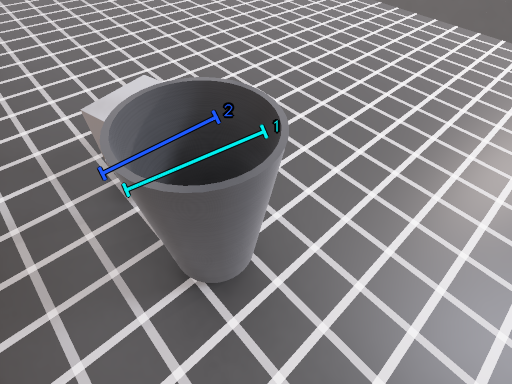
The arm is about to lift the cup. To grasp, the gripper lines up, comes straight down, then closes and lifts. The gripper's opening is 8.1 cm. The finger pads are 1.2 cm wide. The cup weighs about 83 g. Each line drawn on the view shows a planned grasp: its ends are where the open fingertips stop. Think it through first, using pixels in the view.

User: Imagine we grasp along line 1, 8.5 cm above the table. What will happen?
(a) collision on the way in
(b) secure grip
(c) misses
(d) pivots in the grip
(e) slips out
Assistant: Open fingertips: (126, 190) and (264, 131)
Way in: a finger hits the cup at (106, 151).
Answer: a
